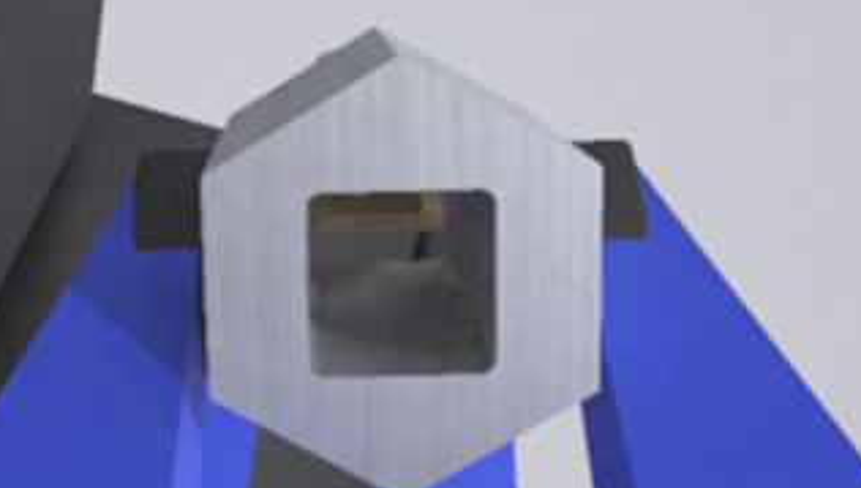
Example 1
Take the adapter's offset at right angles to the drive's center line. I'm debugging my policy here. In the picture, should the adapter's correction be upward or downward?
Upward
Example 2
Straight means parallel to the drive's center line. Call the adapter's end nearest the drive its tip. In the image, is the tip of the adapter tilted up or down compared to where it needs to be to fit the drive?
up
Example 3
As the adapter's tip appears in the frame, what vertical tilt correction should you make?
Tip tilted down
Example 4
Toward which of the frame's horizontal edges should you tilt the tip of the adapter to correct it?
Toward the bottom edge
